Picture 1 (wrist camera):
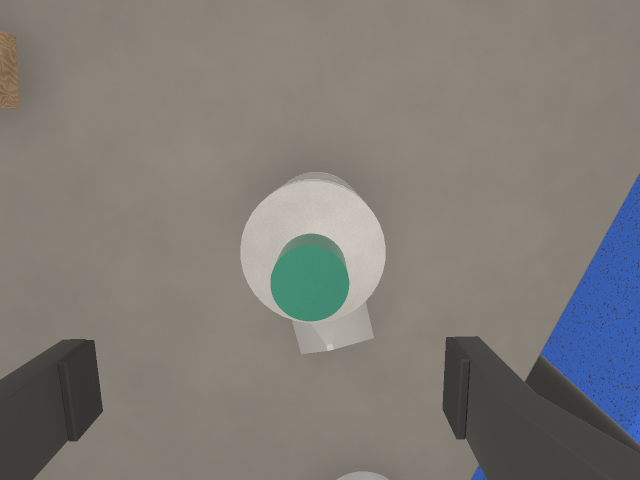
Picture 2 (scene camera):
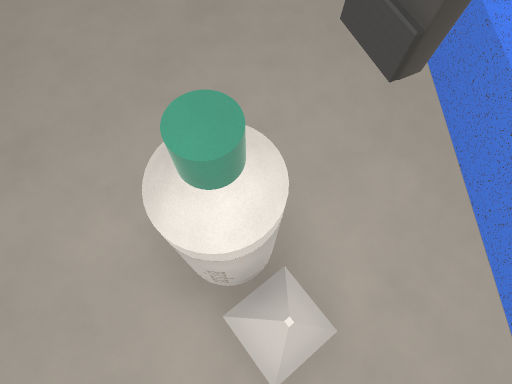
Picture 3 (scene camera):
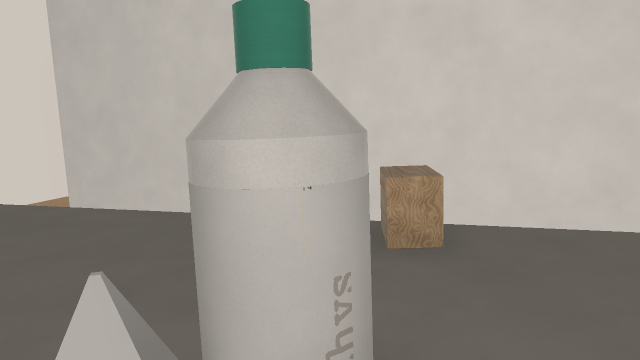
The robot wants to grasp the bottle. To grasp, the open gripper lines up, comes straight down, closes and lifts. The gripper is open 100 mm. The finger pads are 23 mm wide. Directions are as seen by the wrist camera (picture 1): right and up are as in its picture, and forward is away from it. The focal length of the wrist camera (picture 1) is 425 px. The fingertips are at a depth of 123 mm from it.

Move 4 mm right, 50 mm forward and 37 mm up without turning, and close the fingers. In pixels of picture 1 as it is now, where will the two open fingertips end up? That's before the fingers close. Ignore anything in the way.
(172, 245) and (416, 243)

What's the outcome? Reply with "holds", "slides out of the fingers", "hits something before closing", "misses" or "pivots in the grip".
holds
